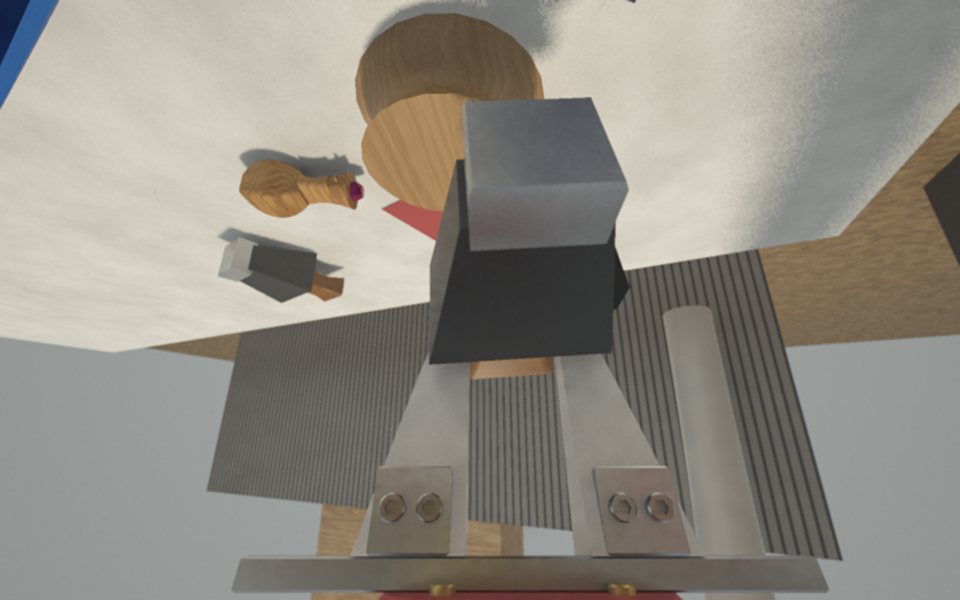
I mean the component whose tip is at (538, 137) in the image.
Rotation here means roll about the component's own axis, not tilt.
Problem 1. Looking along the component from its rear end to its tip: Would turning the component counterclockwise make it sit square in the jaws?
Yes
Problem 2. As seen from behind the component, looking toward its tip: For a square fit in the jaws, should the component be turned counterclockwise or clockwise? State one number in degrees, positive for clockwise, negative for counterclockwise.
-4
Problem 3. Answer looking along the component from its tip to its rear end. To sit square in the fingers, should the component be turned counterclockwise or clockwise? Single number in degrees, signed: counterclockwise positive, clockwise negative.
-4
